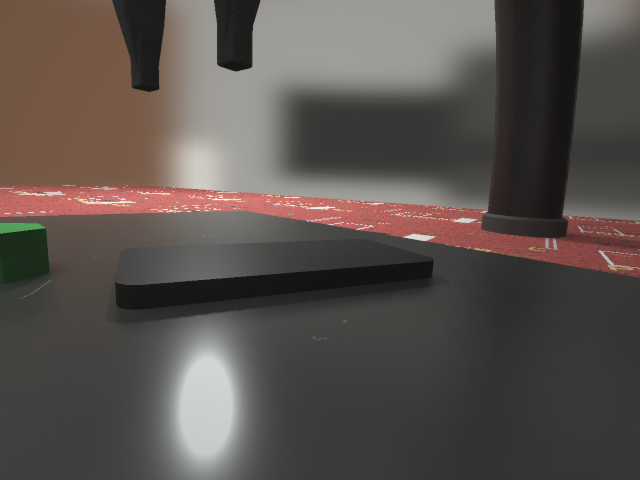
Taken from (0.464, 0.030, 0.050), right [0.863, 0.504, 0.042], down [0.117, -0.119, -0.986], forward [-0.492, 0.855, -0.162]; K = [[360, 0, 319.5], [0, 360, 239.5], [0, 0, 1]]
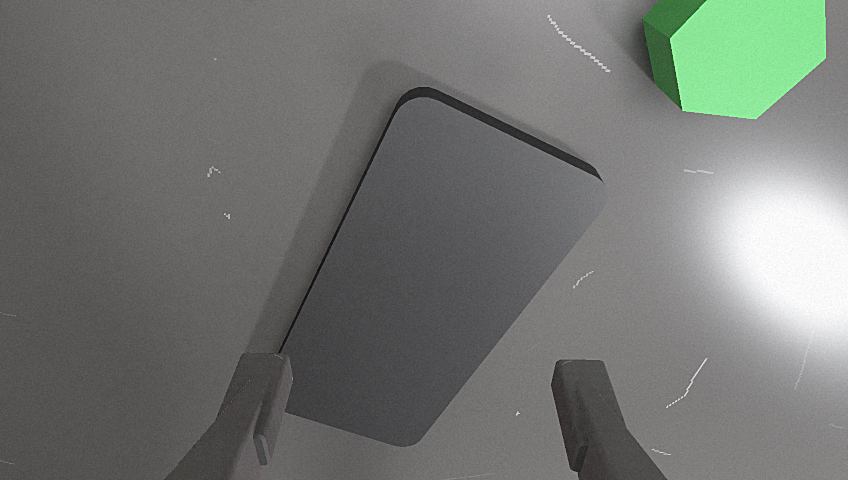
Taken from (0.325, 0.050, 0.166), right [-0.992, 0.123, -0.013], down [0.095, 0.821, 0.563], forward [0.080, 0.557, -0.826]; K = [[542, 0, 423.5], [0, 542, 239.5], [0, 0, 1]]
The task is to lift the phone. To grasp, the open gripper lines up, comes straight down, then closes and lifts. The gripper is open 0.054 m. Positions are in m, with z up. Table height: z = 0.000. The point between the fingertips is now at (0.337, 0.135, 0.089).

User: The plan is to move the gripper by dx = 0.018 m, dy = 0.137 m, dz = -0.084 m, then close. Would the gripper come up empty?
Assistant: Yes.

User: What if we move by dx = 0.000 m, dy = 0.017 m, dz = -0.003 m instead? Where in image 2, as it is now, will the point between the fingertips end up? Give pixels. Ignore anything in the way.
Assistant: (431, 411)

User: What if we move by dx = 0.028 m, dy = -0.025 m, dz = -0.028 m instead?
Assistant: (287, 211)

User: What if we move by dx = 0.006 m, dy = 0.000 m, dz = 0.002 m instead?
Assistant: (391, 378)

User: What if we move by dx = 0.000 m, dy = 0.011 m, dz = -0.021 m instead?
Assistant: (430, 337)

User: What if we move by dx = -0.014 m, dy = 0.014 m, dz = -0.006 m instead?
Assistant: (491, 388)

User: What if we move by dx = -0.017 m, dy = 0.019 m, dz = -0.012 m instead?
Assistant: (503, 379)
